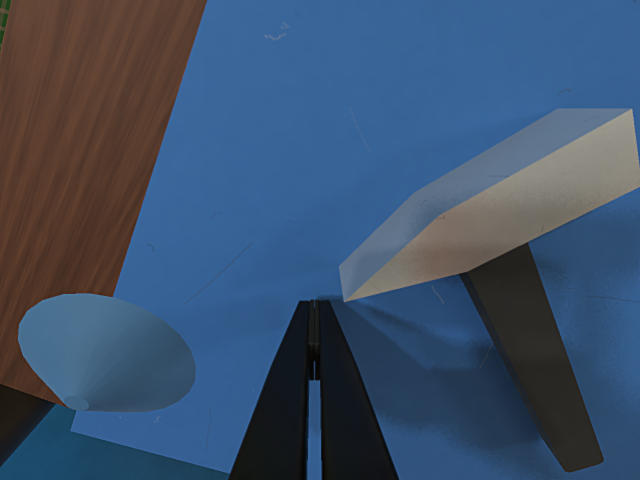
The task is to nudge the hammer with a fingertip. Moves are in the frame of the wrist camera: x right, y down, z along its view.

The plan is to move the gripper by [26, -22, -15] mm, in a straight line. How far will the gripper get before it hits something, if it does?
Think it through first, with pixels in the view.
Path of the gripper's tip: [314, 316] to [388, 264]
Height above the table: 8 mm to 12 mm
After 13 mm, a finger hits the hammer at [341, 284].
Answer: About 13 mm
